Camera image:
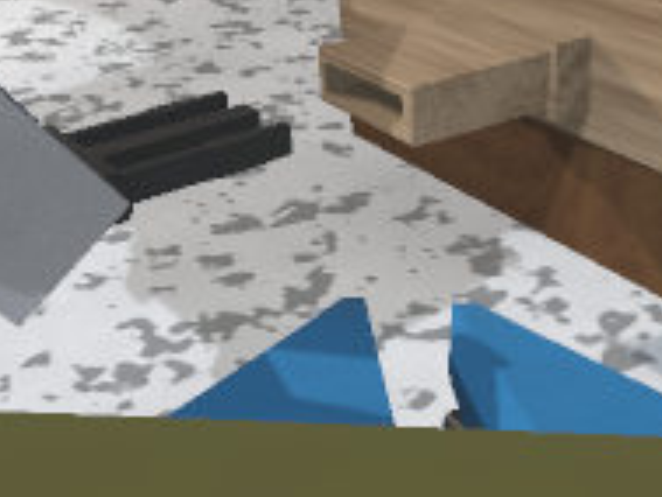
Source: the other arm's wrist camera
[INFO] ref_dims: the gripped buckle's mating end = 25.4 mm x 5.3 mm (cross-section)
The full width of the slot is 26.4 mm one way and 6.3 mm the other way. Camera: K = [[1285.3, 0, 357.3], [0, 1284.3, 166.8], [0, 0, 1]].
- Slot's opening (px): (362, 94)
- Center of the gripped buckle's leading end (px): (255, 121)
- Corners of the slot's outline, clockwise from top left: (323, 60), (403, 97), (404, 131), (325, 92)
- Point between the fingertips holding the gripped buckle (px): (20, 204)
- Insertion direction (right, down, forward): [0.84, -0.24, 0.48]
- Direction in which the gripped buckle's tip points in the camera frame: [0.81, -0.27, 0.52]
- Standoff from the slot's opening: 25.0 mm
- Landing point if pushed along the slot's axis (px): (378, 90)

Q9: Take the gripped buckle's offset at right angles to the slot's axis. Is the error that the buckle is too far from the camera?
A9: No
